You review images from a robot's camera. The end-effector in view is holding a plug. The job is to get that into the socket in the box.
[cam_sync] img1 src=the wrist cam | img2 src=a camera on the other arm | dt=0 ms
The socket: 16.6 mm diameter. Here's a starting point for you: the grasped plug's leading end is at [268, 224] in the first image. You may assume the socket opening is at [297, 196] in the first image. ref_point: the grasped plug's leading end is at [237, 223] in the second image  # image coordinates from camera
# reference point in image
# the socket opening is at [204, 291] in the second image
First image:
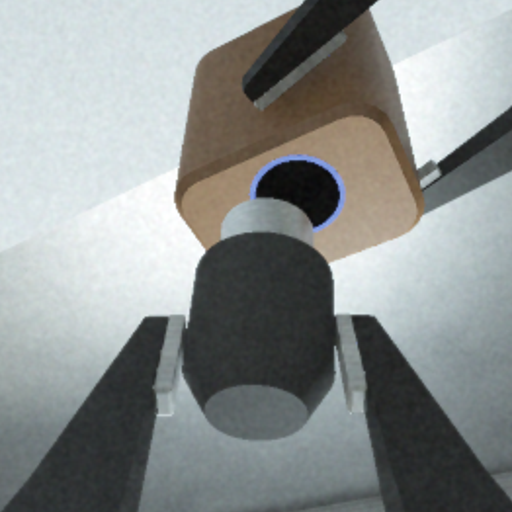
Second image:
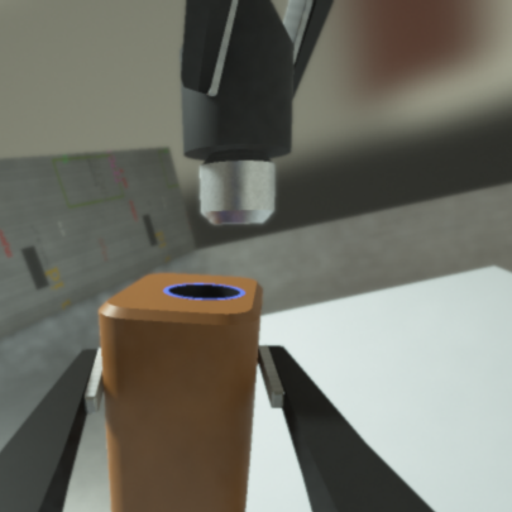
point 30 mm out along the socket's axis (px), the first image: [300, 303]
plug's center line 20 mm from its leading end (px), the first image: [262, 310]
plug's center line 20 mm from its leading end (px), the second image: [237, 122]
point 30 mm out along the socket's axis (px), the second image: [208, 145]
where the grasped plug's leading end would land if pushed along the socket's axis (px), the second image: [234, 290]
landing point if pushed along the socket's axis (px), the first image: [268, 176]
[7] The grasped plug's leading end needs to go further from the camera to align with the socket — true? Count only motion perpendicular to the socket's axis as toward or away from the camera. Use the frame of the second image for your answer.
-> no
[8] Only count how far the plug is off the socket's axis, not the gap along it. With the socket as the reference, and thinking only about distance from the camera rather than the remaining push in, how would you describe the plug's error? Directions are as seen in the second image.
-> Further from the camera than the target
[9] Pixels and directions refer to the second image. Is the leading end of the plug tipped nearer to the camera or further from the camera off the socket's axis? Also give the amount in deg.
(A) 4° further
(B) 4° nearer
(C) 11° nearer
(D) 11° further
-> B
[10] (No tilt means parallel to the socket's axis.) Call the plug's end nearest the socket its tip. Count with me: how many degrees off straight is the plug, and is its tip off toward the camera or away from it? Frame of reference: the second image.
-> 4 degrees, toward the camera.
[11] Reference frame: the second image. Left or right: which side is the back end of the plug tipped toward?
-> Left
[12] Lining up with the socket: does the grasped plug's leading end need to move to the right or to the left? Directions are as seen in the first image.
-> right
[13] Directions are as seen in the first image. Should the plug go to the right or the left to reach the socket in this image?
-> The right
